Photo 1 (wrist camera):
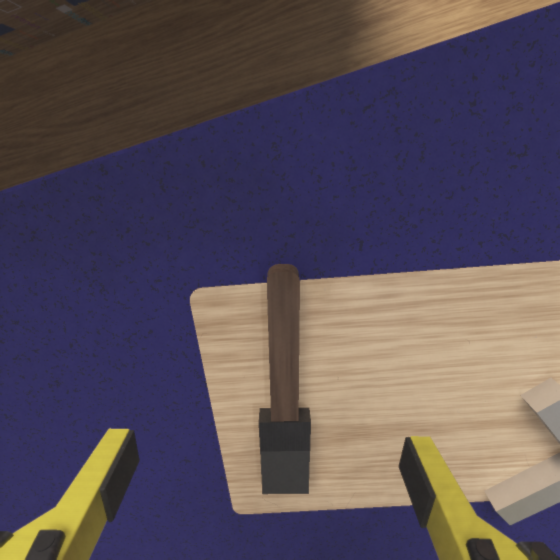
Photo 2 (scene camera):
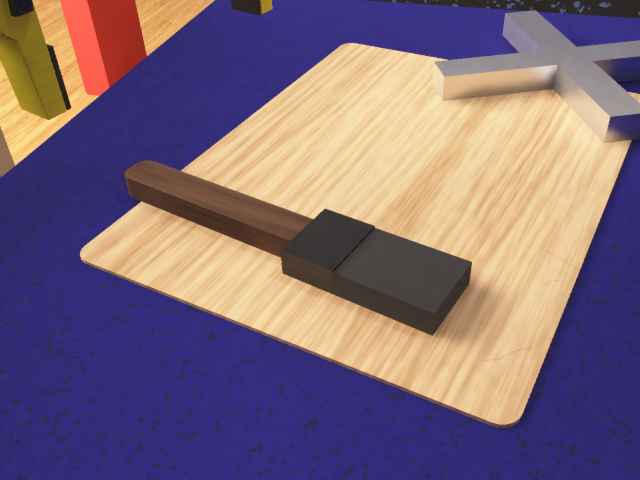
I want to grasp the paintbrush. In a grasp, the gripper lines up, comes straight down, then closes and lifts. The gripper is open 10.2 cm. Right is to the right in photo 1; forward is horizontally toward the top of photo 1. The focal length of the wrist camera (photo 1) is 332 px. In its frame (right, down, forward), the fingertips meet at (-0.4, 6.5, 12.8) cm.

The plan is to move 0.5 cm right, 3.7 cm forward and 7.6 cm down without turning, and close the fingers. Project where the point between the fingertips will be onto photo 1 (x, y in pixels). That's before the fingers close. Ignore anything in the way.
(281, 283)

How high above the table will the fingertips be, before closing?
0.8 cm

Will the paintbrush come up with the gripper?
Yes.

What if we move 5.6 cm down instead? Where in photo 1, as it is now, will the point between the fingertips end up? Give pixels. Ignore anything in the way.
(272, 359)

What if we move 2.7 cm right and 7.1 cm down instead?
(319, 344)
